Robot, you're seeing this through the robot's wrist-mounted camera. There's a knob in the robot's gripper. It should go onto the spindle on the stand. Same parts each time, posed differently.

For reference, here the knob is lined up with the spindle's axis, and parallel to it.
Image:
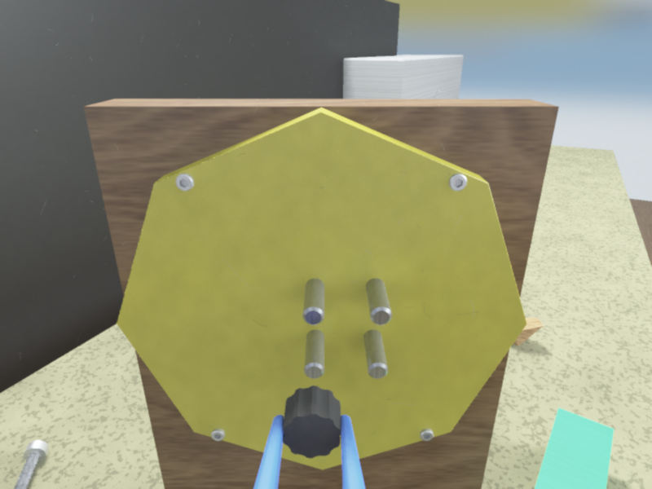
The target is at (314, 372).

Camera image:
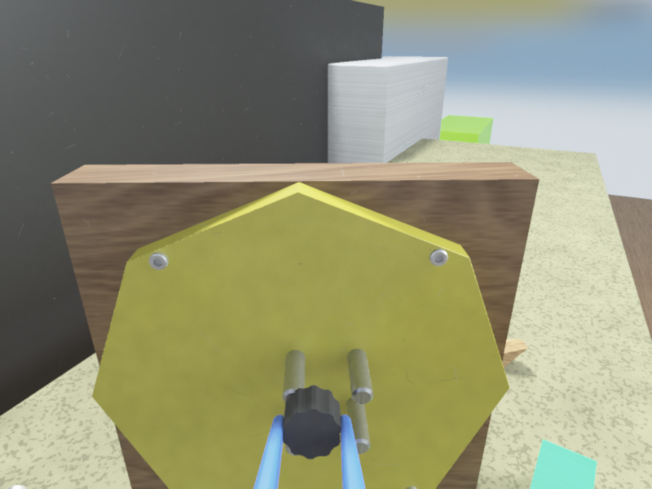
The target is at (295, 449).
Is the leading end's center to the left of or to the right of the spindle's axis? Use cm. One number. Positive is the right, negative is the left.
0.61
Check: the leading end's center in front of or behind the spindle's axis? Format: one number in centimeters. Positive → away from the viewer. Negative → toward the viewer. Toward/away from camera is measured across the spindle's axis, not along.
-2.52
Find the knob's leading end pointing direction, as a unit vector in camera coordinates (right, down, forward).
[-0.02, -0.29, 0.96]

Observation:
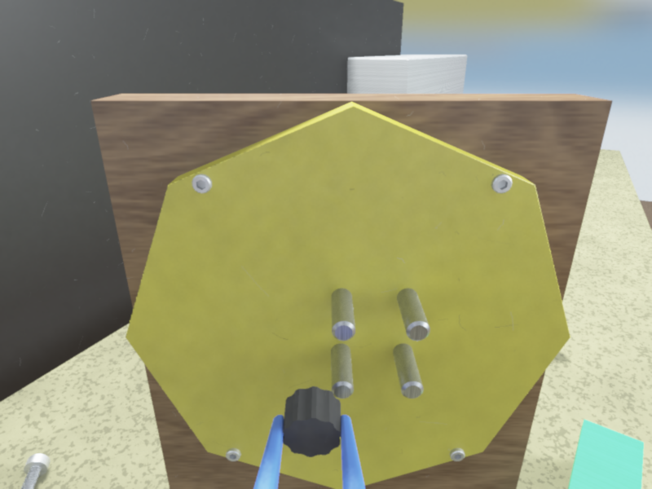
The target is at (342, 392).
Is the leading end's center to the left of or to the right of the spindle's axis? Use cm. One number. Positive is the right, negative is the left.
-1.09
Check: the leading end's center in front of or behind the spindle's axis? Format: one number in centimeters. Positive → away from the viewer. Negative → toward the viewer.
0.31
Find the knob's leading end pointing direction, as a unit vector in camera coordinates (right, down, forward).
[0.00, -0.50, 0.87]

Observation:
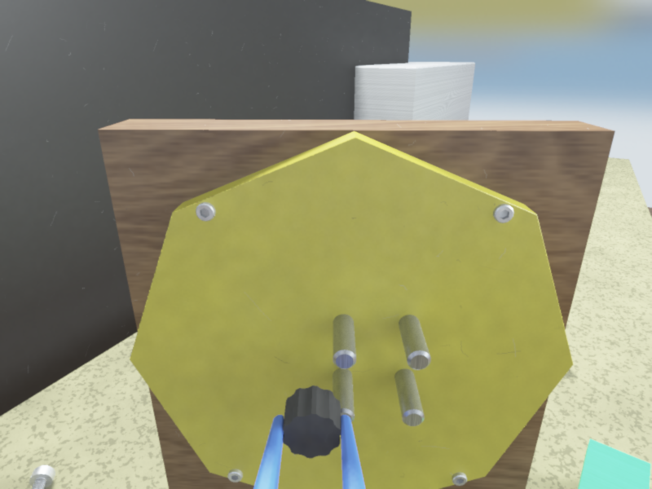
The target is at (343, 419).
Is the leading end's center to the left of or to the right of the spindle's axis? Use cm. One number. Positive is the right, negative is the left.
-1.13
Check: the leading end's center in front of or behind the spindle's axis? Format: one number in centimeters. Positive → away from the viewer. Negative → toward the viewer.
-0.55
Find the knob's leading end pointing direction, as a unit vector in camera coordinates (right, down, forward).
[0.00, -0.40, 0.91]

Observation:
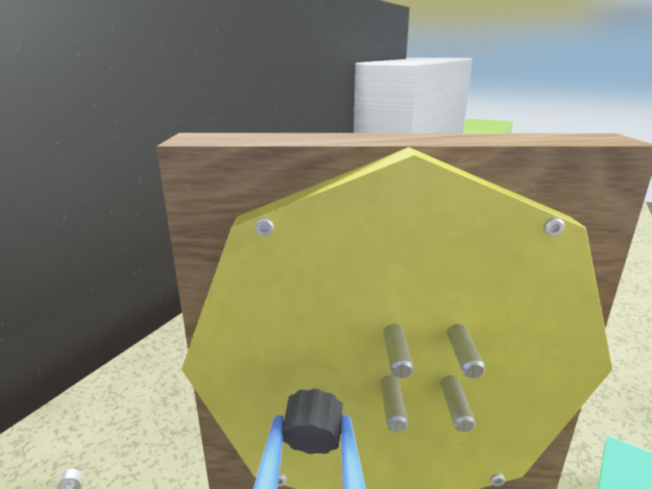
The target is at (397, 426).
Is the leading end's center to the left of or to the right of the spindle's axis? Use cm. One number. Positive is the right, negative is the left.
-2.97
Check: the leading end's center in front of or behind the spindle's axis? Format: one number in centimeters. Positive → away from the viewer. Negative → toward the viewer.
-1.68
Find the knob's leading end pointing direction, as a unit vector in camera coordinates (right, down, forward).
[0.11, -0.63, 0.77]

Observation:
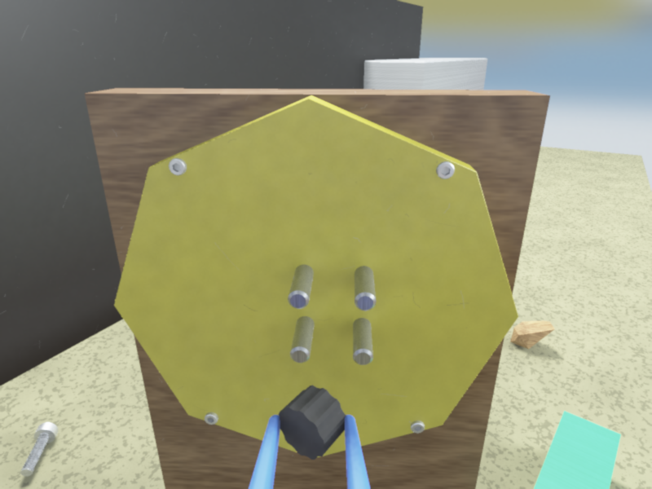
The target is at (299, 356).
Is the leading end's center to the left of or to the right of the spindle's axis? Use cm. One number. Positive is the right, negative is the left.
1.15
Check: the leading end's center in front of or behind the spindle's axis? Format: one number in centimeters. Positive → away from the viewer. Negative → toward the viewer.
0.33
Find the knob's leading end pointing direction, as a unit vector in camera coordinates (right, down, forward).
[0.58, -0.33, 0.74]
